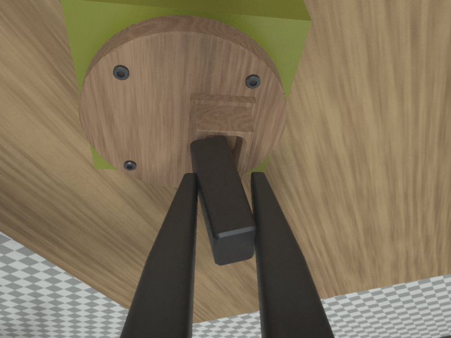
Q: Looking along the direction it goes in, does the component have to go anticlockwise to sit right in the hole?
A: No

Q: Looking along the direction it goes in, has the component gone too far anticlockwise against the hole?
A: Yes

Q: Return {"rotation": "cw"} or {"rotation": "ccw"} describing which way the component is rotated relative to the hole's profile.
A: {"rotation": "ccw"}

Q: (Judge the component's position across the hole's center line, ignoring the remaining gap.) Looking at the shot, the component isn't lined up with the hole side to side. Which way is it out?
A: Left

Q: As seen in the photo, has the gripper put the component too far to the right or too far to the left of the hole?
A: It has put it too far to the left.

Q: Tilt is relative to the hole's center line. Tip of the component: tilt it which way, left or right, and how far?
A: 10° to the right

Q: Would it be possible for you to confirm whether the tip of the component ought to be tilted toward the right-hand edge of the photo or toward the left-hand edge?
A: It ought to be tilted toward the right-hand edge.

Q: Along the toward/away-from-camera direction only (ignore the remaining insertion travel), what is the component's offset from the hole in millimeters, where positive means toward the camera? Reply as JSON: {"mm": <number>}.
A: {"mm": 6.4}

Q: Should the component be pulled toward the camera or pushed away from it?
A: pushed

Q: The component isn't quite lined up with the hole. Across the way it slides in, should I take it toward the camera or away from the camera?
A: away
